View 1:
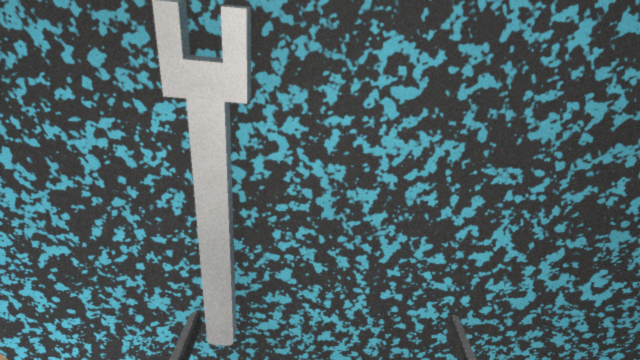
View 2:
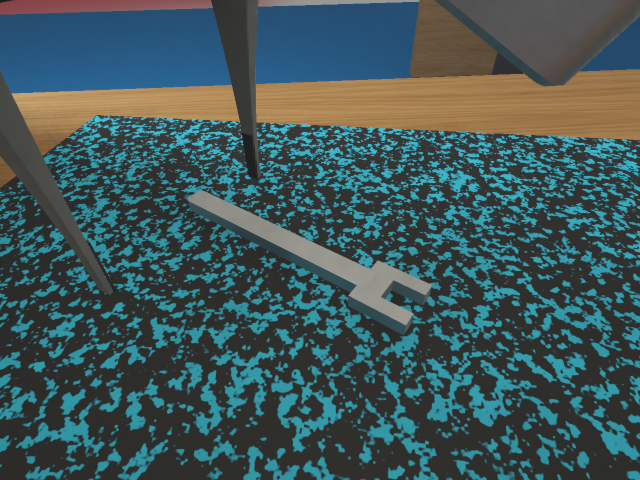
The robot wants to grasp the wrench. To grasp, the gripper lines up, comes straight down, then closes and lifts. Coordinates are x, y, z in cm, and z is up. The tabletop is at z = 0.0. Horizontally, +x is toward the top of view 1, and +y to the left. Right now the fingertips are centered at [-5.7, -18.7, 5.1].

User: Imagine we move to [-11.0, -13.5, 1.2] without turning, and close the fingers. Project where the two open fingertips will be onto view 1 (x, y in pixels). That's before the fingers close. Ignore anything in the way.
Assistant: [139, 329] and [311, 331]

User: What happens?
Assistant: The fingers miss it, and close on air.
